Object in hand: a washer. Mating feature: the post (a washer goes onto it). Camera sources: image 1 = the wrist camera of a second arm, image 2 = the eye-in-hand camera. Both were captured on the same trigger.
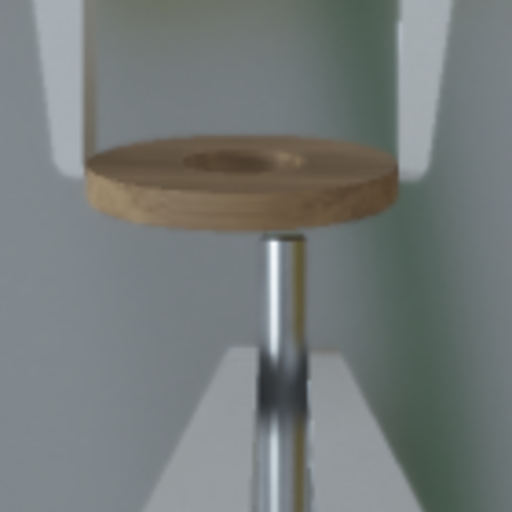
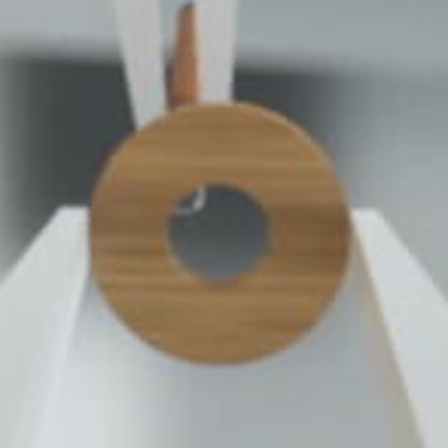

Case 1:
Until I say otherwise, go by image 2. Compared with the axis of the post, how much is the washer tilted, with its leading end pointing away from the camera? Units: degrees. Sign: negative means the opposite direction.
7.0

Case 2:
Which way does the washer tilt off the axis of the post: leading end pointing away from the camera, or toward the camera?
Away

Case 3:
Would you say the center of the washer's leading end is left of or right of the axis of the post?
Right

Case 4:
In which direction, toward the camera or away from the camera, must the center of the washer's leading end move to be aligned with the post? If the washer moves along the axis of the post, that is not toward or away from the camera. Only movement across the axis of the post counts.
Toward

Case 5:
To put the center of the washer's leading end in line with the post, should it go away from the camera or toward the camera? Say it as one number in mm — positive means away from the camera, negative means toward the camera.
-4

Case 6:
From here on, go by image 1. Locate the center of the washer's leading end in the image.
[242, 196]

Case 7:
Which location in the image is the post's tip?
[283, 233]

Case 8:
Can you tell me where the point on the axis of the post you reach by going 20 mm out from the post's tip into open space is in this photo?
[283, 67]

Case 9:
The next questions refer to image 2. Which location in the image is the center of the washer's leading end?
[218, 229]

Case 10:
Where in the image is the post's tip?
[183, 196]

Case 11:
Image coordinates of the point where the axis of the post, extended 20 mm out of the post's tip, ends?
[180, 243]

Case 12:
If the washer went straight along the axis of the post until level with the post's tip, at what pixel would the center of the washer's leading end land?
[218, 220]

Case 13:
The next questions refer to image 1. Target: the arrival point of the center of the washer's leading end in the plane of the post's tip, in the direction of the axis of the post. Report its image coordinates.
[242, 229]
